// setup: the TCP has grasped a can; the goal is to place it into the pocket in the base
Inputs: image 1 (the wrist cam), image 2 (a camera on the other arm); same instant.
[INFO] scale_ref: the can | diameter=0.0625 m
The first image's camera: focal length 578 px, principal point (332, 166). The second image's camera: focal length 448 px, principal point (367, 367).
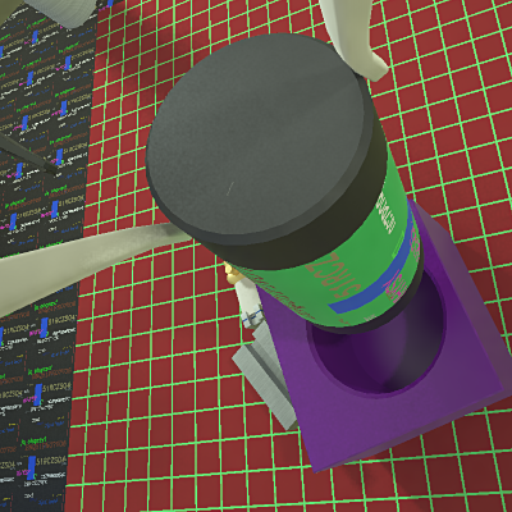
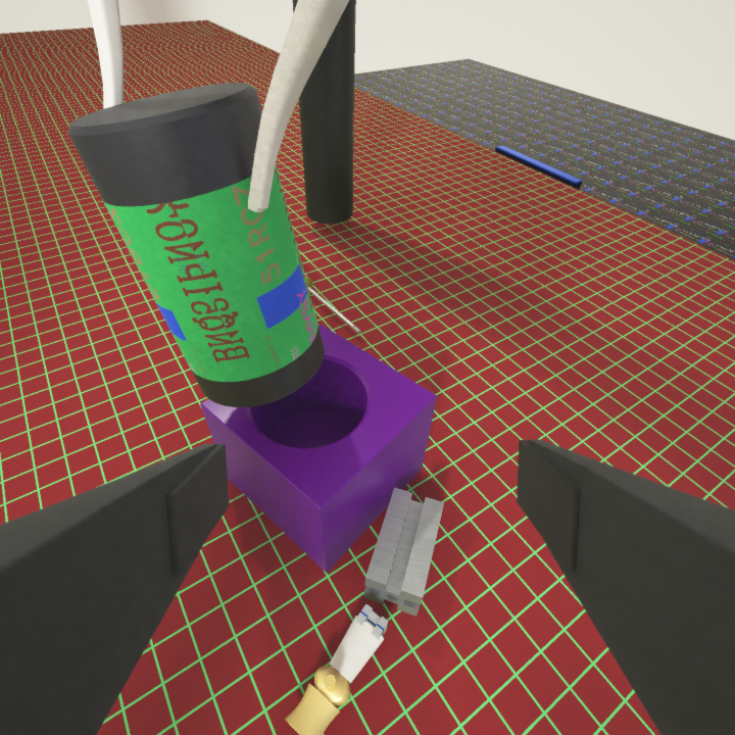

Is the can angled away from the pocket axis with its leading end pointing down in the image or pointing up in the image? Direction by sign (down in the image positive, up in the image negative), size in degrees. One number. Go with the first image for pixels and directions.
9

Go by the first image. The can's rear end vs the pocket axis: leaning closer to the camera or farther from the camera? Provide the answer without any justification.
Closer

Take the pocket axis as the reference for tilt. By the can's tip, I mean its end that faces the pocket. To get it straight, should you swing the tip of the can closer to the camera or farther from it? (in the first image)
closer

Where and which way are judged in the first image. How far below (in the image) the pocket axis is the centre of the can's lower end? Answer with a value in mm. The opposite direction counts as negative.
-20.4

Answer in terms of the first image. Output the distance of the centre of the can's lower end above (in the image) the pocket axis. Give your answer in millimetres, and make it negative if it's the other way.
20.4

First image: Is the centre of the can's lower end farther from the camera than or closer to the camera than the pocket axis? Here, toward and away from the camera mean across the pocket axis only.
Farther

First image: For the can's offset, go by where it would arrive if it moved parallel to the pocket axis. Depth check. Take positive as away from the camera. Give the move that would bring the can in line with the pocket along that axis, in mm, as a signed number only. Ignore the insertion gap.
-5.5
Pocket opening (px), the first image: (372, 318)
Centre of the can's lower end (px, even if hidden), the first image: (351, 260)
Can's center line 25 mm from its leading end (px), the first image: (337, 241)
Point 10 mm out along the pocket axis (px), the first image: (365, 316)
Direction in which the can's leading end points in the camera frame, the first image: [0.25, 0.44, 0.86]
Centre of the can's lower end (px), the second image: (263, 365)
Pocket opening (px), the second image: (309, 396)
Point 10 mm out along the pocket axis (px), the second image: (307, 384)
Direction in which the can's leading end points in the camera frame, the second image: [0.15, 0.76, 0.63]
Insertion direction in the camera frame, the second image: [-0.03, 0.70, 0.71]
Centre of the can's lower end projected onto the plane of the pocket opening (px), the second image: (271, 406)
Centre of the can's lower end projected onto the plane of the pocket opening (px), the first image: (376, 272)

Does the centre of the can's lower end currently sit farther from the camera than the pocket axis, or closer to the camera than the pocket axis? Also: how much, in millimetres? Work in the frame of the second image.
2.5 mm closer

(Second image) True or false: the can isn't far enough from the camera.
True

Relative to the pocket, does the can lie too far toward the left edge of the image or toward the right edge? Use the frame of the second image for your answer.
It lies too far toward the left edge.

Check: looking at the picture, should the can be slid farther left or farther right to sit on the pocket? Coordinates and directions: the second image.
Farther right
